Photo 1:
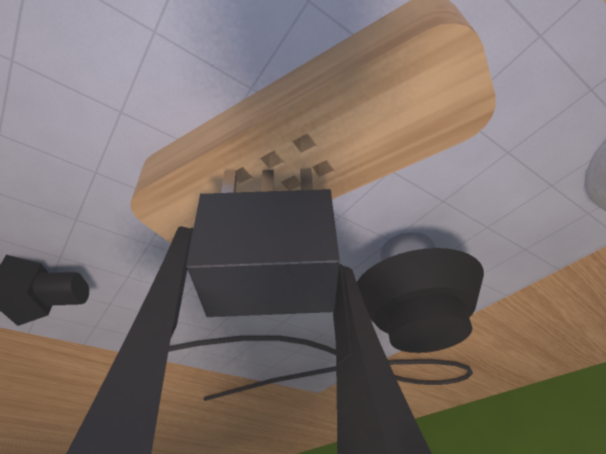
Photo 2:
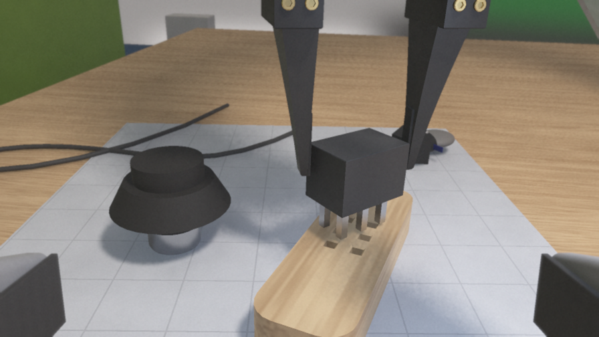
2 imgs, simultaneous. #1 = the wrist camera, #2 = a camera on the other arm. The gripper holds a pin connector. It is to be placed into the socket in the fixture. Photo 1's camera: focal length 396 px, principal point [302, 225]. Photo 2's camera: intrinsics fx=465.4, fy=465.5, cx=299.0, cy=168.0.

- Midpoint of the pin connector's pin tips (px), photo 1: [269, 187]
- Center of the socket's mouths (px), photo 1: [281, 173]
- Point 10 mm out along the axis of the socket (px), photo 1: [281, 195]
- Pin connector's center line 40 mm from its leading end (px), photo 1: [267, 291]
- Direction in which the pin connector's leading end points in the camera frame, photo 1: [-0.04, -0.75, 0.66]
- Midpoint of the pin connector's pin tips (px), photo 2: [352, 223]
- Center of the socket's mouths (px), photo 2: [351, 233]
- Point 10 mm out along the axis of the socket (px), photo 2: [353, 214]
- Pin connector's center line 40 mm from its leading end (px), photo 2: [358, 143]
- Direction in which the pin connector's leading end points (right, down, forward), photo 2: [-0.03, 0.91, 0.41]
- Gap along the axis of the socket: 1.8 mm
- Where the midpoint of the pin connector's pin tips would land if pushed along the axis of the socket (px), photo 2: [351, 226]
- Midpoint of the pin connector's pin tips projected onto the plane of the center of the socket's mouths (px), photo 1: [269, 184]

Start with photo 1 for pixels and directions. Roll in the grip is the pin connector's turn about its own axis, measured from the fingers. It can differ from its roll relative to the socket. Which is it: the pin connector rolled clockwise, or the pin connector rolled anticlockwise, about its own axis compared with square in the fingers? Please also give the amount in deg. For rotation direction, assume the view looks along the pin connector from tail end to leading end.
Anticlockwise, 25°

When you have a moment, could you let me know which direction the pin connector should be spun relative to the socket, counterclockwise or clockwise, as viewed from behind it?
Counterclockwise

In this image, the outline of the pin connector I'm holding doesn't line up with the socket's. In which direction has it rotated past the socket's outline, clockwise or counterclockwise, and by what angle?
Clockwise, 30°.

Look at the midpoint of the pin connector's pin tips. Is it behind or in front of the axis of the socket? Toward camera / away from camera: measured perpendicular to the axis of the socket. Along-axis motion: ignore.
Behind

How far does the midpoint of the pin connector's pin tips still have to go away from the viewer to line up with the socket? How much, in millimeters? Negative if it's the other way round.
-4.6

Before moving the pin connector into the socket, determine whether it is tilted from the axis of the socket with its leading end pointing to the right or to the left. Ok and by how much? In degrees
0°
